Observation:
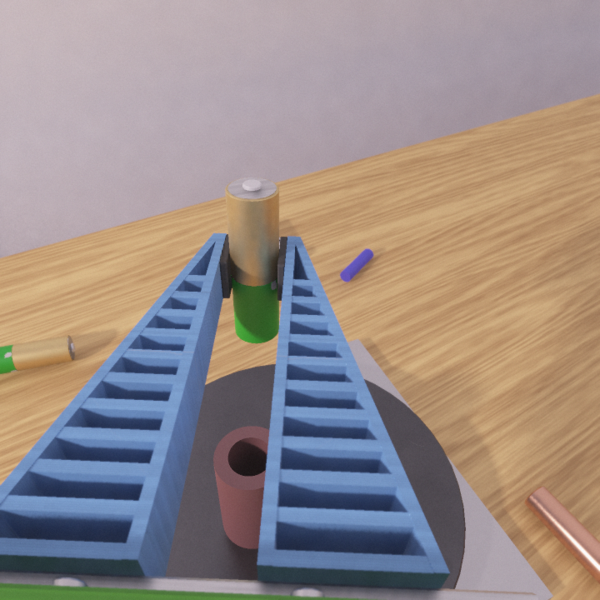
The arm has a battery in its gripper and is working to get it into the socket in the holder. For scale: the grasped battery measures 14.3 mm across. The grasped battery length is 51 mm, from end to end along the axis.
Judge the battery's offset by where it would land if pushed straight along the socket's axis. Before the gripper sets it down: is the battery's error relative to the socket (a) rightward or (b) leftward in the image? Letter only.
a
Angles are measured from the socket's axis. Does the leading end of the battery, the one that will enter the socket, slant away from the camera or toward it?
toward
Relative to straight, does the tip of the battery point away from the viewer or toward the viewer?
toward
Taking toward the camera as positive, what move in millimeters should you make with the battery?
24.6 mm
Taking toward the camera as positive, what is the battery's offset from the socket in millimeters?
-24.6 mm
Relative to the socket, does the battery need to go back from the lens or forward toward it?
Forward toward the lens, 24.6 mm.
